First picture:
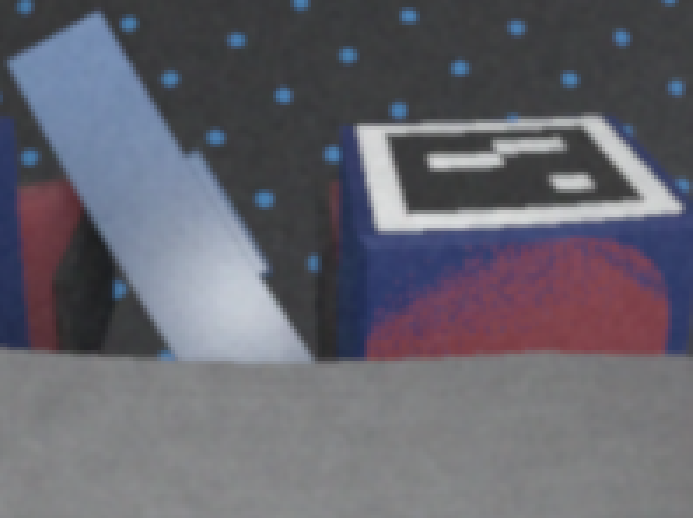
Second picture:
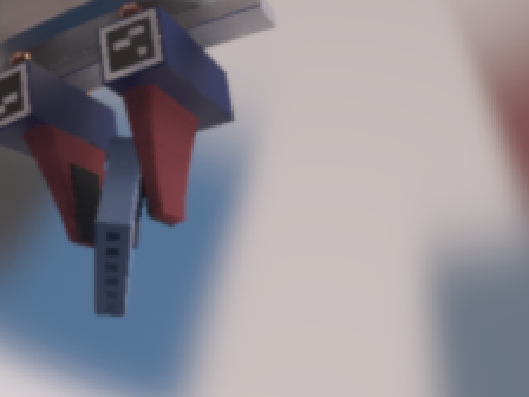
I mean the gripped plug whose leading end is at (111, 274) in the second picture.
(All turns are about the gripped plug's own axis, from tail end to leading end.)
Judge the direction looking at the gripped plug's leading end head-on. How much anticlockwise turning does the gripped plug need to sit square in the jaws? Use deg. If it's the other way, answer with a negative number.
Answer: 31.9

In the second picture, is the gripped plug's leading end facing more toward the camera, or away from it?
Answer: Toward
